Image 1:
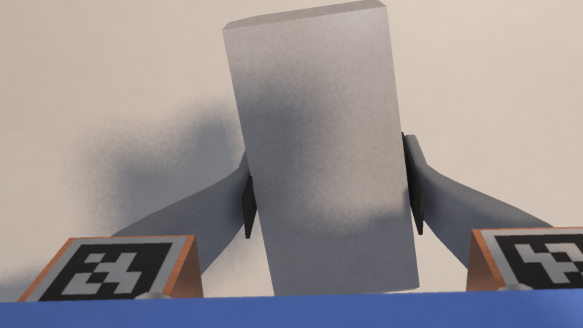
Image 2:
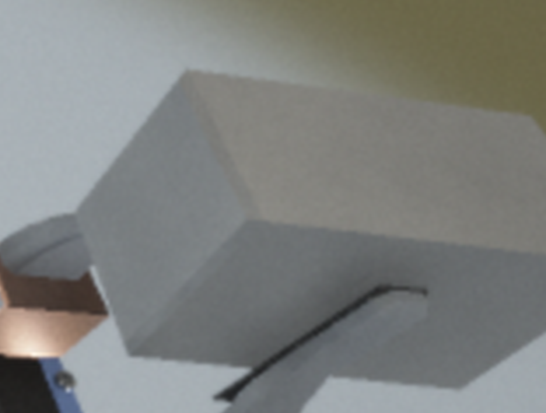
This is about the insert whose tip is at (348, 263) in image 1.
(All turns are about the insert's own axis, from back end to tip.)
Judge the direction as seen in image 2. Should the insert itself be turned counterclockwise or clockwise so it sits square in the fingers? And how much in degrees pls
clockwise, 3 degrees
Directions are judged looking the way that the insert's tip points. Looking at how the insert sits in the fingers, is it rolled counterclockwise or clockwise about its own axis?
clockwise
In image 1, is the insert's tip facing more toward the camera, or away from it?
away
